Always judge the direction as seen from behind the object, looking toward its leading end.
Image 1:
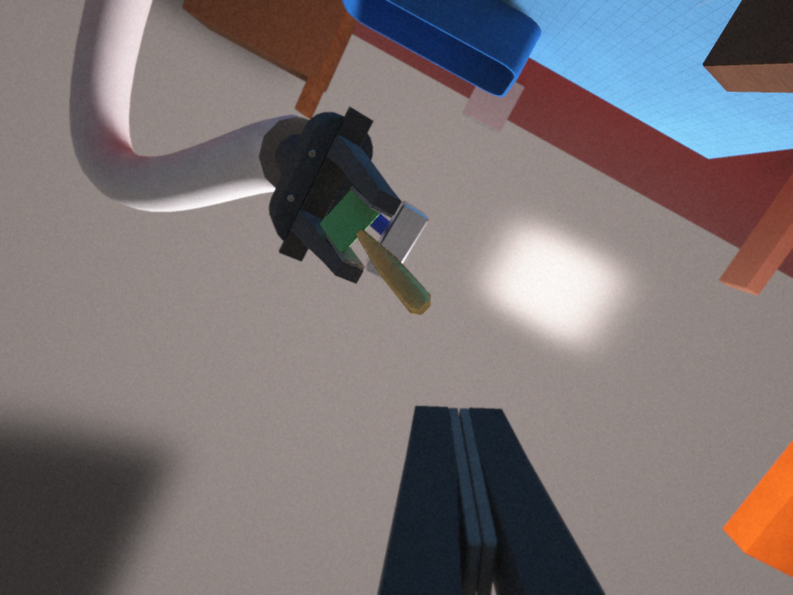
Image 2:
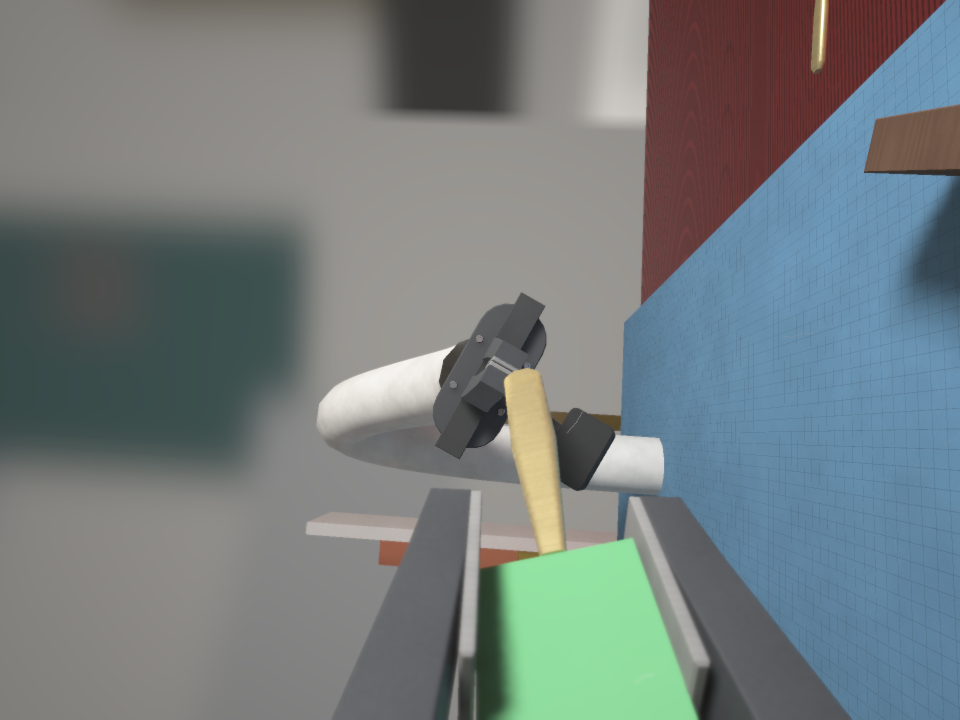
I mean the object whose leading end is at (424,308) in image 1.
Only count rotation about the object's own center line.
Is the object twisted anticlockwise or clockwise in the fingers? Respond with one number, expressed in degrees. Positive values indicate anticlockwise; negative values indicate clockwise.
16
